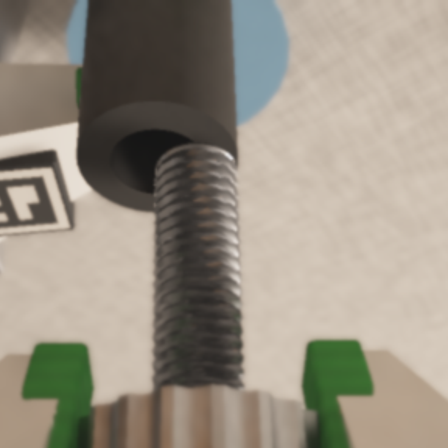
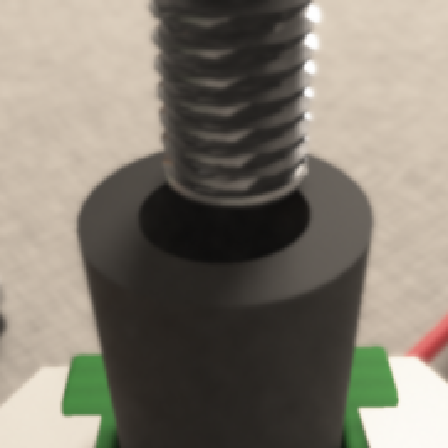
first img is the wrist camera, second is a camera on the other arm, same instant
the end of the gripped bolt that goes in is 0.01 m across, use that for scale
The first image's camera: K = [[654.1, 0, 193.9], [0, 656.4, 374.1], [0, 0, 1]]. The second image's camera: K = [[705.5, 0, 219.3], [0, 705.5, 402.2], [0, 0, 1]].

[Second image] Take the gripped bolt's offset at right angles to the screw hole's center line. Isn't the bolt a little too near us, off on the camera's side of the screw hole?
No
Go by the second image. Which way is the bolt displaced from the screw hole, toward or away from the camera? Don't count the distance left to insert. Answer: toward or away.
away
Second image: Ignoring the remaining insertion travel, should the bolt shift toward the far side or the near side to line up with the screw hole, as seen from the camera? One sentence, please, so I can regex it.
It should shift toward the near side.
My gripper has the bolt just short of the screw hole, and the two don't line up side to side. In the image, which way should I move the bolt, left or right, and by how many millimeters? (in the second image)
Left, 0.8 mm
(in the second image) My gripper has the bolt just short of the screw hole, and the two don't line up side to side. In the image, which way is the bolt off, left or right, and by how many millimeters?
Right, 0.8 mm
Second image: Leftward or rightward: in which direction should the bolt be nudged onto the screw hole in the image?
Leftward
